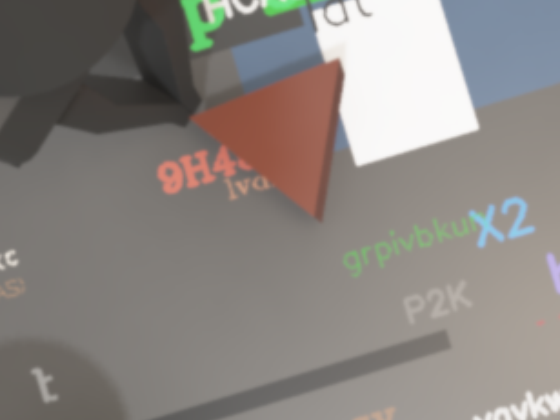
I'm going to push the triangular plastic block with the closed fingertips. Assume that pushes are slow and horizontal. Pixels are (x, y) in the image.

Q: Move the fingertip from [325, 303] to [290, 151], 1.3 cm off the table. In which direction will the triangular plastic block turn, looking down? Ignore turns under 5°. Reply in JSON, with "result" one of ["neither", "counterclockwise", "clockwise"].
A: {"result": "counterclockwise"}
